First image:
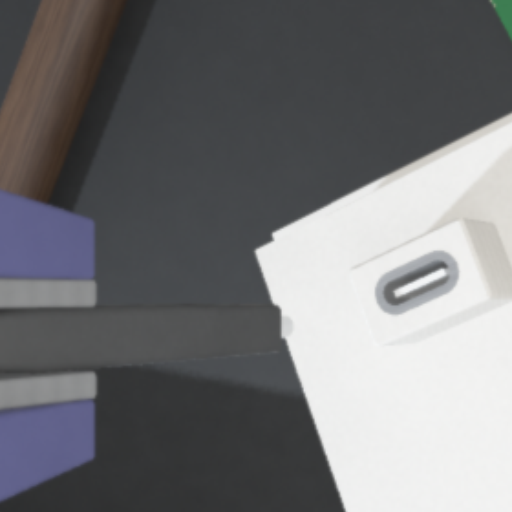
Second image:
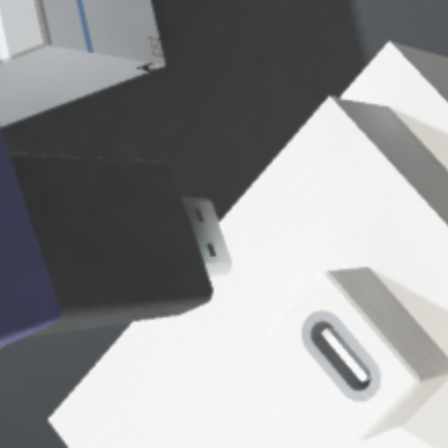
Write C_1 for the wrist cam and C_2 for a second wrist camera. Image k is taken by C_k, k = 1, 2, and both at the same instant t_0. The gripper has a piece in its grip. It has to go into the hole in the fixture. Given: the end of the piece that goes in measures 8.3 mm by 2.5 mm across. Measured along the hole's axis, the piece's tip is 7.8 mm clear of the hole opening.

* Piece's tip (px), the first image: (262, 326)
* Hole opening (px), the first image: (416, 283)
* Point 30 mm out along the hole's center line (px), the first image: (272, 279)
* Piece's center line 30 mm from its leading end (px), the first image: (76, 334)
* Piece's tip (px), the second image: (213, 236)
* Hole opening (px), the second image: (340, 355)
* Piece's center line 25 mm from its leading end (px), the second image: (48, 243)
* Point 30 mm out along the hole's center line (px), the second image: (172, 394)
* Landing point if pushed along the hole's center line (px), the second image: (254, 235)
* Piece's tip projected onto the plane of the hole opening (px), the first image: (299, 324)

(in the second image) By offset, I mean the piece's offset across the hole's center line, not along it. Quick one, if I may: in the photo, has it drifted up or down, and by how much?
Up, 13.6 mm

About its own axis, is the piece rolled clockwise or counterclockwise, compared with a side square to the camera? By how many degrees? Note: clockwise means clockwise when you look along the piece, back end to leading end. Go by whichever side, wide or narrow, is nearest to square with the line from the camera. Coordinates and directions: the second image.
Counterclockwise, 20°

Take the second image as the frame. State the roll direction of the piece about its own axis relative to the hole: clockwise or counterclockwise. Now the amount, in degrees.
Clockwise, 22°

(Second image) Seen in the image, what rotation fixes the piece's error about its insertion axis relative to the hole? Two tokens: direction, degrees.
anticlockwise 22

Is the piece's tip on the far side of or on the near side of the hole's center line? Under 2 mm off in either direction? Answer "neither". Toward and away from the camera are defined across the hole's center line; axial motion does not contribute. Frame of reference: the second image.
Far side

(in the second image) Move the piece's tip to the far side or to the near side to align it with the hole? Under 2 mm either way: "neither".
Near side

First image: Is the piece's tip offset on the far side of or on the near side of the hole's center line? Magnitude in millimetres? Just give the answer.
Far side, 15.3 mm

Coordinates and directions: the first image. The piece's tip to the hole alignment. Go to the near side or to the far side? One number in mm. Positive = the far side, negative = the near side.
-15.3
